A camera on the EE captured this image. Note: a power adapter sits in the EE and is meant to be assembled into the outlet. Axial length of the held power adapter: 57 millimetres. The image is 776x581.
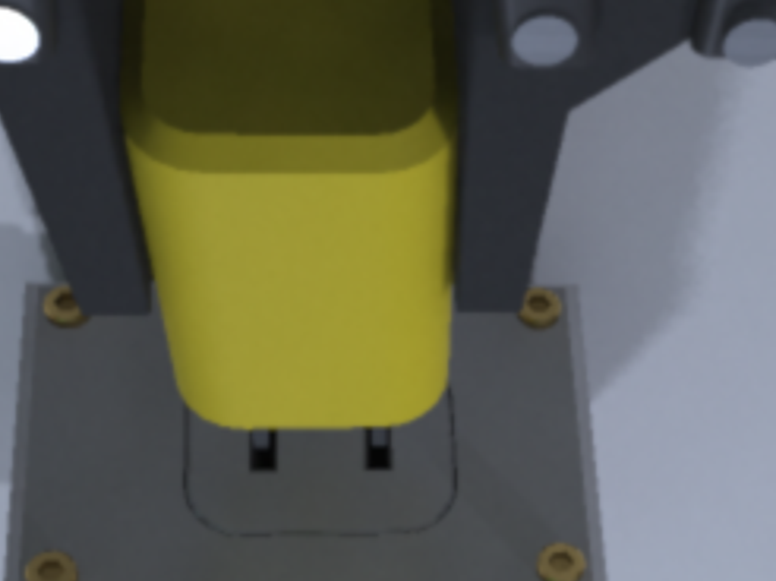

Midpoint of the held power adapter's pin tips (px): (320, 423)
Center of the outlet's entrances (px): (321, 441)
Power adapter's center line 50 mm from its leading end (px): (294, 96)
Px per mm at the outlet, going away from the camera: 7.5
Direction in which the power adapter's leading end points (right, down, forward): [-0.10, 0.42, 0.90]
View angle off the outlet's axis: 33 degrees
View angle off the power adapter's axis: 33 degrees
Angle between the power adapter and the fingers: 0 degrees
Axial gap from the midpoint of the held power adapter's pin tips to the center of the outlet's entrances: 0.54 cm
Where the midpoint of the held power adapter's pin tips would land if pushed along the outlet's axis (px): (321, 449)
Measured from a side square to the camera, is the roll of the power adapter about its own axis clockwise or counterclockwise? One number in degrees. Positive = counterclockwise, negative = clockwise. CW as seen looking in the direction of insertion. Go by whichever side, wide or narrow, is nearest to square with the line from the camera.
-3
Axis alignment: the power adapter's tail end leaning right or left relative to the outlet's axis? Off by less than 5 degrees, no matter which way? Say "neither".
neither
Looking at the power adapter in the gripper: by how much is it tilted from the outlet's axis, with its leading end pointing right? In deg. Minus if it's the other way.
1
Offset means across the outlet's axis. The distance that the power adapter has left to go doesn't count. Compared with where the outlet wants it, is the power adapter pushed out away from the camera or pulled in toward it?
Pulled in
